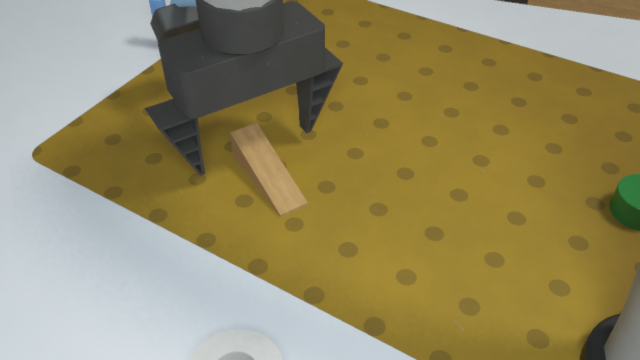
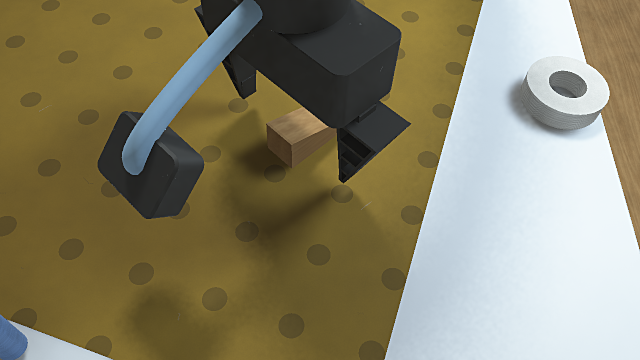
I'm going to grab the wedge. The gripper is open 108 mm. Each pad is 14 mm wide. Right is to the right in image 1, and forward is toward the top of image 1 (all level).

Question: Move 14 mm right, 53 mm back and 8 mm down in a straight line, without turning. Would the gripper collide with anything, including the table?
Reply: No.
